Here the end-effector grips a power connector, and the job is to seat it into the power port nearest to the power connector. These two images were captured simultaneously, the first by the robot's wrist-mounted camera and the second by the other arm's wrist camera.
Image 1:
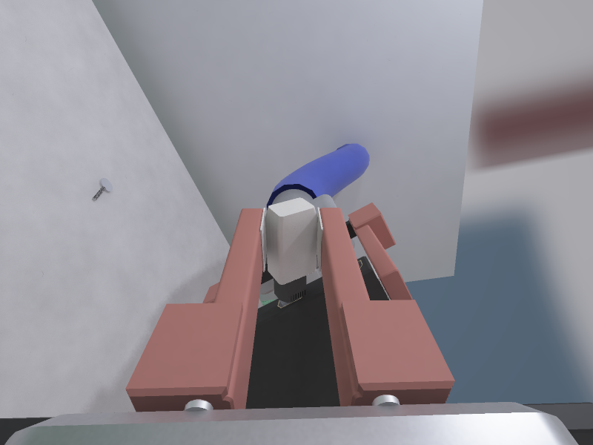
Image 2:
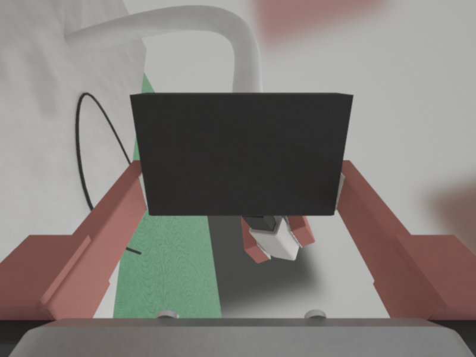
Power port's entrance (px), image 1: [291, 298]
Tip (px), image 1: [292, 293]
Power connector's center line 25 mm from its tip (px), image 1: [291, 254]
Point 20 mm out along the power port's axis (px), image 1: [273, 267]
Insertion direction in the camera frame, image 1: [0.48, 0.86, 0.17]
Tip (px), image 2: [254, 210]
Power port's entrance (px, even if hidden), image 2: [250, 208]
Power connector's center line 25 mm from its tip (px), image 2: [271, 232]
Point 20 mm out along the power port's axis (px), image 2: [249, 236]
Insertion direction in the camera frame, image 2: [0.00, -0.93, -0.37]
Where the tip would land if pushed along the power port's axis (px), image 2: [254, 204]
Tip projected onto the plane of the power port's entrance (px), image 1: [295, 299]
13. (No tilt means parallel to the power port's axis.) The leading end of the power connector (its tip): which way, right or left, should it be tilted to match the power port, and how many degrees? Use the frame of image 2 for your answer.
Right, 28°
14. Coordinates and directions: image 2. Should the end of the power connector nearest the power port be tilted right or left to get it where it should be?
right
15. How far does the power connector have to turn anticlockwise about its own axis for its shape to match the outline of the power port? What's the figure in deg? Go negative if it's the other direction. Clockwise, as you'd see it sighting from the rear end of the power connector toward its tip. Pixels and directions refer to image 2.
-31
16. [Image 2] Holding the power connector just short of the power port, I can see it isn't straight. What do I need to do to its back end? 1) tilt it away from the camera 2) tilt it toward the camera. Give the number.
2
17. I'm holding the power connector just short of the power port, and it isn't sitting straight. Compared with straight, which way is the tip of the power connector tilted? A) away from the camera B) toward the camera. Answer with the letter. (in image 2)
B
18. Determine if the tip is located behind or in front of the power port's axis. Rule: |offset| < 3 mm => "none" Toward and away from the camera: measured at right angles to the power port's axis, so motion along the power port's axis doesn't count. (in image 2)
Behind
